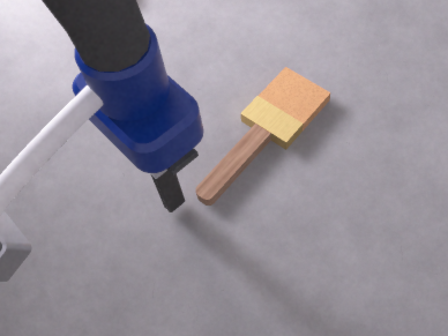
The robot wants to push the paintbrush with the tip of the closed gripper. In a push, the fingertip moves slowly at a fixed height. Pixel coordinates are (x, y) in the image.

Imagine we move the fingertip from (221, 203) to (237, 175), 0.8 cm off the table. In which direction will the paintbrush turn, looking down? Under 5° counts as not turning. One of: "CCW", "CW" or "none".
none
